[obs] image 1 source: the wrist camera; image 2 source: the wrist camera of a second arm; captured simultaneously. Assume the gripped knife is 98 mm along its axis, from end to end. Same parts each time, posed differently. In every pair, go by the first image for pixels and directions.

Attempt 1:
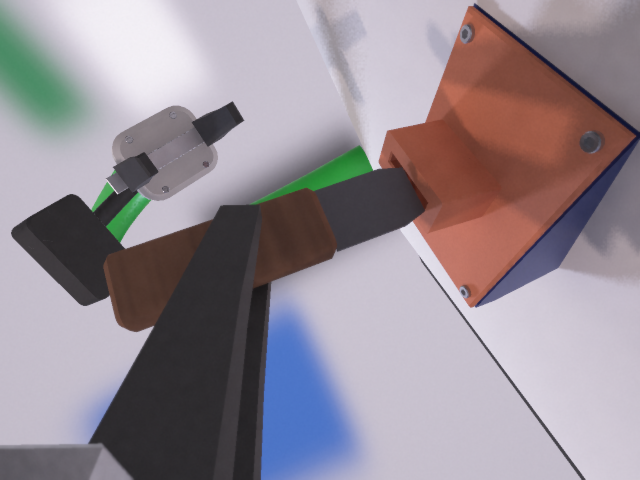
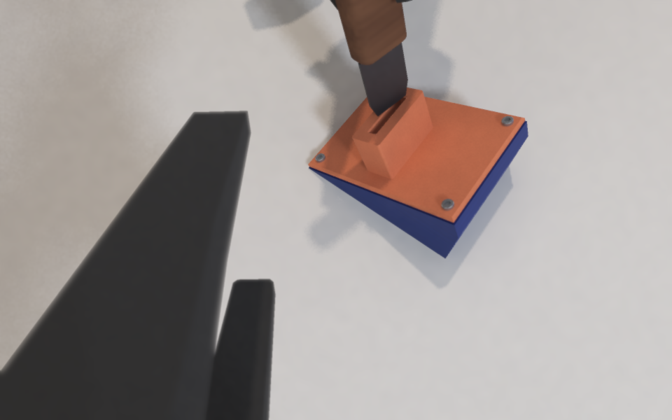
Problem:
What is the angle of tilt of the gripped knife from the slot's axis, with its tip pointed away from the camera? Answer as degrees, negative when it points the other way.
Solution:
-7
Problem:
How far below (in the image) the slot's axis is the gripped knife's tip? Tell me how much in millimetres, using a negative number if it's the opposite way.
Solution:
3
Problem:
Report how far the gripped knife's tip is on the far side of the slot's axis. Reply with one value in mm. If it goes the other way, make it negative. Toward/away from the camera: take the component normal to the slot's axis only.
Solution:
-4
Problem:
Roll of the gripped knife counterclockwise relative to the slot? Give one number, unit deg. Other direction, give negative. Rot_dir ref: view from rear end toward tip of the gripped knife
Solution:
-14
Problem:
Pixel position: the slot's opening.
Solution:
(406, 180)
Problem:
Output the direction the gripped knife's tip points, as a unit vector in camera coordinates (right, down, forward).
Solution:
[0.93, -0.34, 0.17]

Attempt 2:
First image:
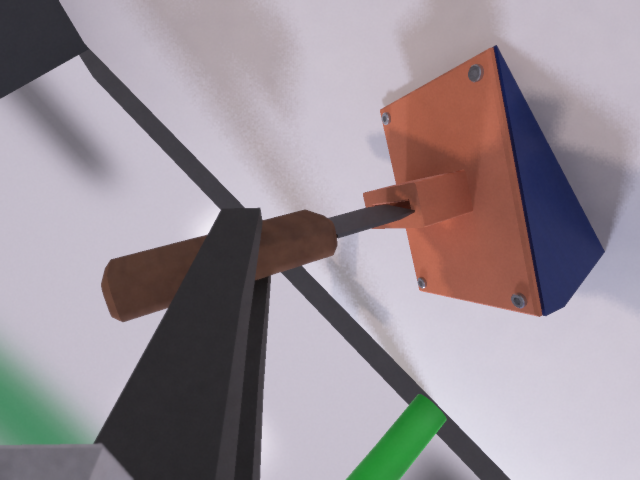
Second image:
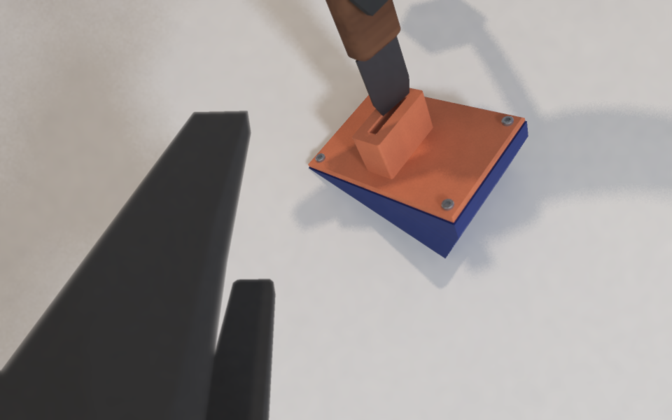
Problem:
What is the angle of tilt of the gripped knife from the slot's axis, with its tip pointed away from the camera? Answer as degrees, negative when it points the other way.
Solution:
0
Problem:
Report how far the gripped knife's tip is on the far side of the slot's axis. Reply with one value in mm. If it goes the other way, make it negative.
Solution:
-6
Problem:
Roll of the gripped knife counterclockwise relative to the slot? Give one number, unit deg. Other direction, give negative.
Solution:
-11
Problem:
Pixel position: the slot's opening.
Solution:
(390, 208)
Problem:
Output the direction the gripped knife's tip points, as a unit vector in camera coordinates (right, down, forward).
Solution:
[0.89, -0.26, 0.38]

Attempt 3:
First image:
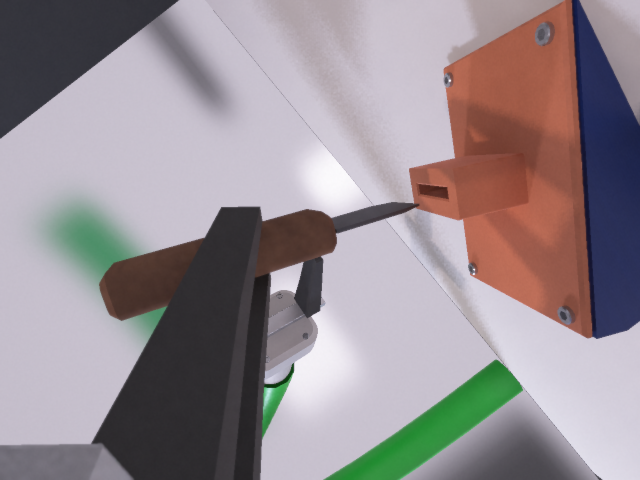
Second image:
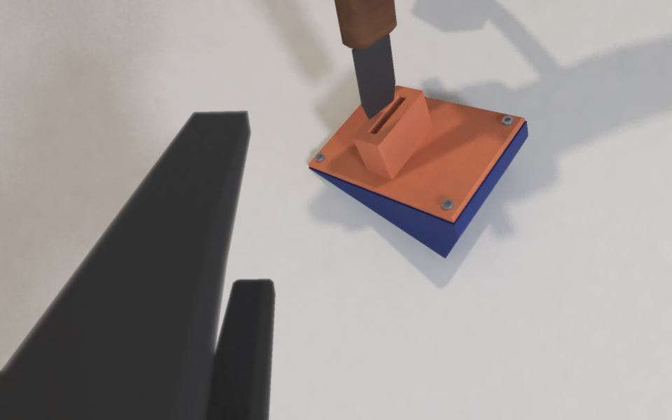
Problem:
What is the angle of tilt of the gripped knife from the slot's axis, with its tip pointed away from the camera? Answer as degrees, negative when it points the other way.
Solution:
13
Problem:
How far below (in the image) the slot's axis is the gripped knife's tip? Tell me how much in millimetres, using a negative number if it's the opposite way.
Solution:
2
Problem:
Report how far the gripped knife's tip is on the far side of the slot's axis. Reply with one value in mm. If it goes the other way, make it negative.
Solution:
6
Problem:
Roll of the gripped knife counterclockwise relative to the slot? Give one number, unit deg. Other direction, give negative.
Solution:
0
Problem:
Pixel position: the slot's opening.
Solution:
(431, 191)
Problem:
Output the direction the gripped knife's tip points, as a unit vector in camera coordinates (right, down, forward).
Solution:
[0.91, -0.28, 0.31]
